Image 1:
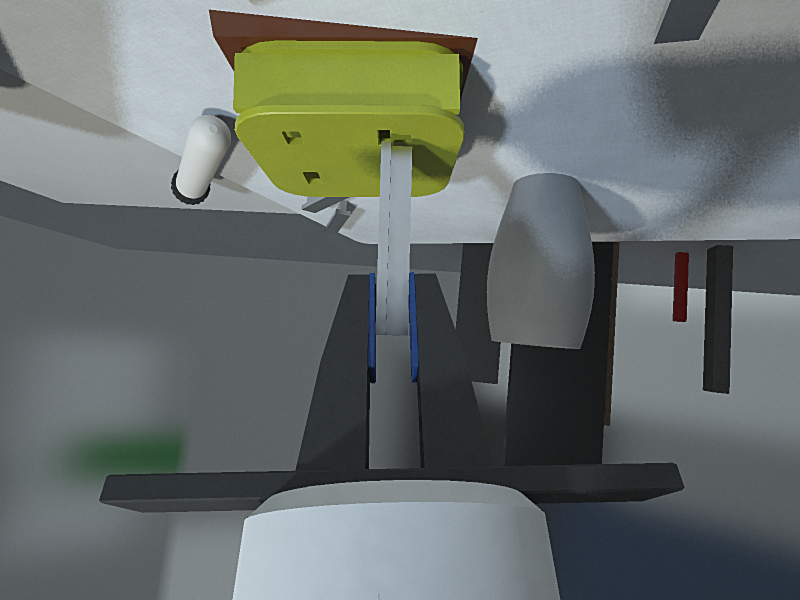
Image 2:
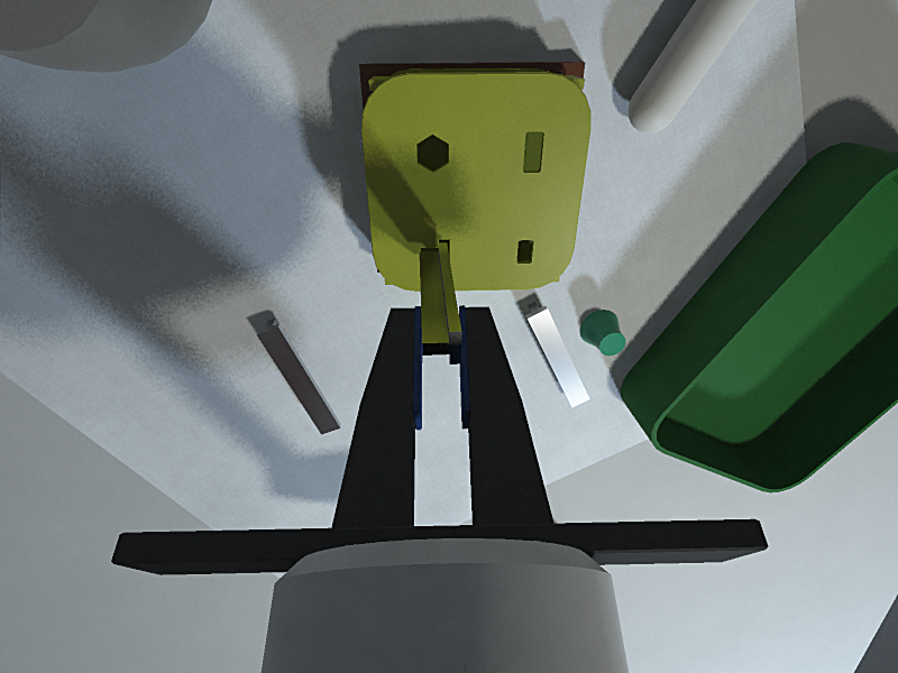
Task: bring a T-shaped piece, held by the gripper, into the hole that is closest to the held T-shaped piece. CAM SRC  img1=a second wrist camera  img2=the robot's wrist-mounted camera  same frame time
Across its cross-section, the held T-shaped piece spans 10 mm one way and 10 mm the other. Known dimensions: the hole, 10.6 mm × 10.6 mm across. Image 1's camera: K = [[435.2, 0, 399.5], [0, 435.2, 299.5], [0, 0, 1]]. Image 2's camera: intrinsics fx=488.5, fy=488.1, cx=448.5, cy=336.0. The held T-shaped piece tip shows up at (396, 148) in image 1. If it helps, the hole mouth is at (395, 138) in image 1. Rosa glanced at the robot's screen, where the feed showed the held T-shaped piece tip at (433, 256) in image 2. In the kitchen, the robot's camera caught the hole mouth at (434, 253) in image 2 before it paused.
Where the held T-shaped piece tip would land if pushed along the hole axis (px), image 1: (396, 139)
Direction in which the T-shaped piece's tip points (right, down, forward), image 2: [-0.06, -0.53, 0.85]
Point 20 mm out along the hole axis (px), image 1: (395, 197)
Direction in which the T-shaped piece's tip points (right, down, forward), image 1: [0.03, -0.99, 0.10]
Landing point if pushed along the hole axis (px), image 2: (433, 252)
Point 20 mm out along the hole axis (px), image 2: (435, 276)
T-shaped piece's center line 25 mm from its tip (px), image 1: (394, 222)
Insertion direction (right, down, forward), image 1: [0.00, -1.00, 0.10]
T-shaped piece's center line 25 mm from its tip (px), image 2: (436, 286)

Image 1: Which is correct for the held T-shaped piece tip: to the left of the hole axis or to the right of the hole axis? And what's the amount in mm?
0.6 mm right

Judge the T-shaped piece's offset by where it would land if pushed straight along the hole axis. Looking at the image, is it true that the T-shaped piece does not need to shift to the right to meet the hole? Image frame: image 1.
Yes

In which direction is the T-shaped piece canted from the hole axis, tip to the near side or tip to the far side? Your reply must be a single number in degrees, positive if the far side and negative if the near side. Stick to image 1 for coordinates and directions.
+0.1

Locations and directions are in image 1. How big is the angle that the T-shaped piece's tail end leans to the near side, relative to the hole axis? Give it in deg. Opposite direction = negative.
+0.1
